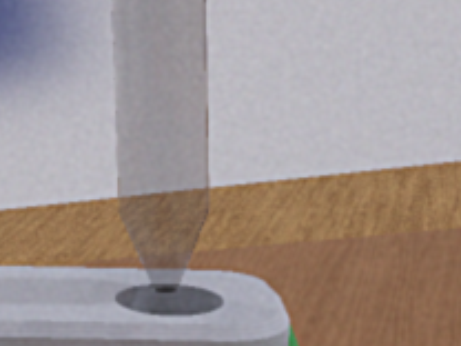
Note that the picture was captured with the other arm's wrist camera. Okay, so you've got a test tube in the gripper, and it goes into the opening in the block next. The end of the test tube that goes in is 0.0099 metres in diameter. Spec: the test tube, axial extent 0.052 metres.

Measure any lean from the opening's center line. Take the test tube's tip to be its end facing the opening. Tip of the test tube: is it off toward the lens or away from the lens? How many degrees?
Toward the lens, 3°
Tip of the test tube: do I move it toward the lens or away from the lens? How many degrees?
Away from the lens, 3°
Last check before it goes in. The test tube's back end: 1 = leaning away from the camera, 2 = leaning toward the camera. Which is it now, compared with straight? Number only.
1
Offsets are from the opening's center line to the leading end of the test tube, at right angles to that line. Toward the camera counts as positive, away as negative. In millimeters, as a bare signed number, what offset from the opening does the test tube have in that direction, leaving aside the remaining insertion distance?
-2.6
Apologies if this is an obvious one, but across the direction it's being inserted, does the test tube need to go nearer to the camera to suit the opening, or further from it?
nearer
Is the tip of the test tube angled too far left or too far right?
Too far right
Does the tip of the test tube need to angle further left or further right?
Further left
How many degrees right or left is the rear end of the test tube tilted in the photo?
3° left.
